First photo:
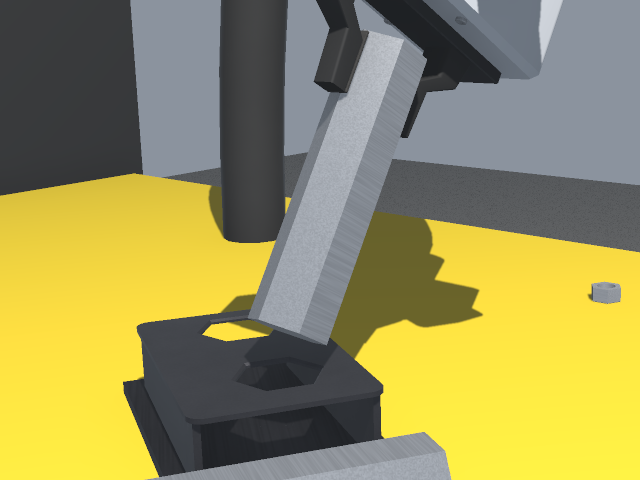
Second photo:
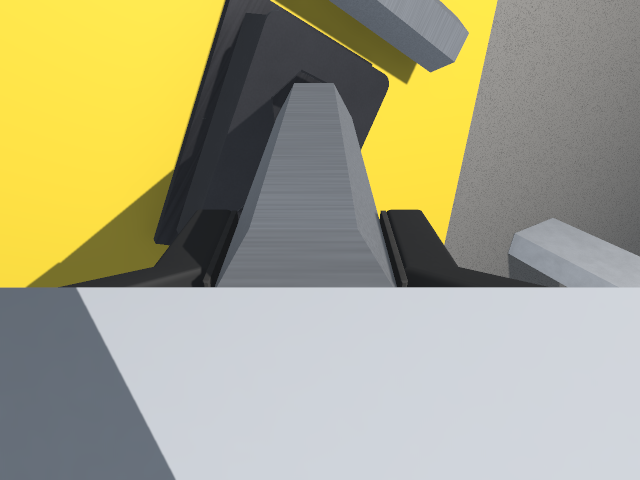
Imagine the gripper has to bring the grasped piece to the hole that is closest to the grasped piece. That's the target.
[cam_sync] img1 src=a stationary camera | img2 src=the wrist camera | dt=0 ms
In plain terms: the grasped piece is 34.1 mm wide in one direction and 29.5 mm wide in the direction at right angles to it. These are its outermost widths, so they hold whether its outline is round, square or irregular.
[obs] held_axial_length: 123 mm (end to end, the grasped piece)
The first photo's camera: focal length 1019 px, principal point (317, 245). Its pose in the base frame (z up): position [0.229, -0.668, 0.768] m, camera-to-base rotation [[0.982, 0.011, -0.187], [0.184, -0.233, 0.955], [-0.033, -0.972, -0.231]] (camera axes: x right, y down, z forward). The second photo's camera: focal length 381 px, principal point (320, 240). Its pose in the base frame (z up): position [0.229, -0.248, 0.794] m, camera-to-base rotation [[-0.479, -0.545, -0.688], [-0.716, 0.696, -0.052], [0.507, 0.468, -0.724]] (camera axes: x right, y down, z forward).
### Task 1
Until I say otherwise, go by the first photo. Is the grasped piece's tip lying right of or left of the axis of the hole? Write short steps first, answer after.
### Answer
Tip at (286, 331), hole at (278, 373)
Gap along the axis ≈ 16.6 mm
Pushed straight in, it lands at (288, 371)
Its miss has a component of 10.1 px right
Scale that way ≈ 2.52 px/mm
Offset = 10.1 / 2.52 = 4.0 mm
Answer: right
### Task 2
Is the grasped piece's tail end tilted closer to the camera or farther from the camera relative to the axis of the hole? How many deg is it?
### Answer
farther, 21°
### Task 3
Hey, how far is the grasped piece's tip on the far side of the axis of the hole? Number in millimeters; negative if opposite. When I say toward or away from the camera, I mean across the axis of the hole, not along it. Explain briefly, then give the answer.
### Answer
The first photo: tip at (286, 331), hole at (278, 373)
The second photo: tip at (314, 118), hole at (304, 112)
Let g be the gap along the axis, d the offset away from the first photo's camera, and s the offset to the right in the first photo
s ≈ 4.0 mm
In the first photo it looks 16.1 mm out along the axis: 0.94 g + 0.35 d = 16.1
In the second photo it looks 0.5 mm across the axis (down is positive): 0.97 d - 0.25 s = 0.5
Solving: g = 16.6 mm, d = 1.5 mm
Answer: +1.5
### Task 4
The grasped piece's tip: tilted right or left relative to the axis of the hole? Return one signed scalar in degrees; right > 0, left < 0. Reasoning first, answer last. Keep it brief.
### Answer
Tip at (286, 331)
50 mm back along its center line: (328, 214)
If it were straight, that would be at (281, 207)
The difference has a component of 48.2 px right
At about 2.54 px/mm, that's 48.2 / 2.54 = 19.0 mm
Its tail end leans asin(19.0 / 50) = 22° that way, so its tip points left
Answer: -22
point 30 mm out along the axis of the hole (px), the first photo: (275, 300)
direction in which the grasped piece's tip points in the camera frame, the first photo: [-0.33, 0.93, -0.14]
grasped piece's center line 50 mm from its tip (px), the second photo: (312, 156)
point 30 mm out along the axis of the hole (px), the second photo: (337, 127)
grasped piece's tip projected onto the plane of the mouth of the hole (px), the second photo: (297, 109)
